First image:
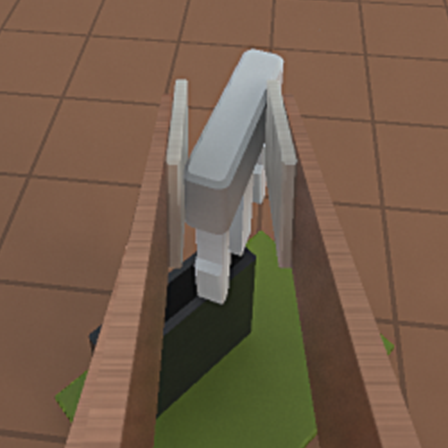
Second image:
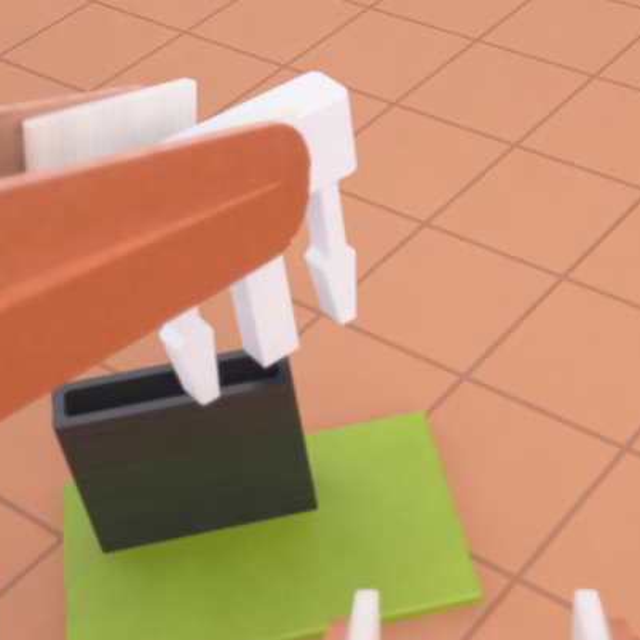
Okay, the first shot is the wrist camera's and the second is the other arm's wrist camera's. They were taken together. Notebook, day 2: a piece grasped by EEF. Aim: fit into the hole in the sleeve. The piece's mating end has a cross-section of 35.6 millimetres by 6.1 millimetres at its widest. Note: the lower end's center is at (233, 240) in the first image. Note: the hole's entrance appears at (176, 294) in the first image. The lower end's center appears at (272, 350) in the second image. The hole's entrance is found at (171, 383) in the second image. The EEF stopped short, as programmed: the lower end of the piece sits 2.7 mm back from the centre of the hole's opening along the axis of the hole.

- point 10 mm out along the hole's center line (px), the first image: (175, 268)
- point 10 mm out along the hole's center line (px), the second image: (158, 338)
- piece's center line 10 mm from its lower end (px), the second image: (262, 304)
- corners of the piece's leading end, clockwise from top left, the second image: (182, 386), (336, 299), (357, 316), (202, 405)
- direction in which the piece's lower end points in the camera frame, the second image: [0.06, 0.68, 0.73]
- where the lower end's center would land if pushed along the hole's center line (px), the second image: (274, 362)
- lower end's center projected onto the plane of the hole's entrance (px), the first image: (233, 248)
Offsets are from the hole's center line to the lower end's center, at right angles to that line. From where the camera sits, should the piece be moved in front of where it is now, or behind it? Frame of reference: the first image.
in front
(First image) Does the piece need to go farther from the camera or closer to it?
Closer to the camera, by 11.9 mm.
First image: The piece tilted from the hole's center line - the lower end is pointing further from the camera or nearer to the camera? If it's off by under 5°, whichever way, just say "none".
none
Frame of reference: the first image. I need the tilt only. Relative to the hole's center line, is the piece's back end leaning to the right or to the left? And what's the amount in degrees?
0.0°
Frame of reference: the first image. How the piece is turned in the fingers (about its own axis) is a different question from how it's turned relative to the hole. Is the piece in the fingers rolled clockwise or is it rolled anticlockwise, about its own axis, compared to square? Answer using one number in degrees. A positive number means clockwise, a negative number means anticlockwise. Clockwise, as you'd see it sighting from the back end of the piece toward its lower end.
20.2
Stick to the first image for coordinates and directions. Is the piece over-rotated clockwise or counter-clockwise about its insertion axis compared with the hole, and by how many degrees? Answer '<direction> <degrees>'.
counter-clockwise 27.6
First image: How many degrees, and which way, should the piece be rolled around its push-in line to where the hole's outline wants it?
27.6° clockwise.
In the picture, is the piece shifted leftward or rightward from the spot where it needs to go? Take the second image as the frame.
It's shifted rightward.
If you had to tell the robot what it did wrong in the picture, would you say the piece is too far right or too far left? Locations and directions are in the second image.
I'd say it's too far right.
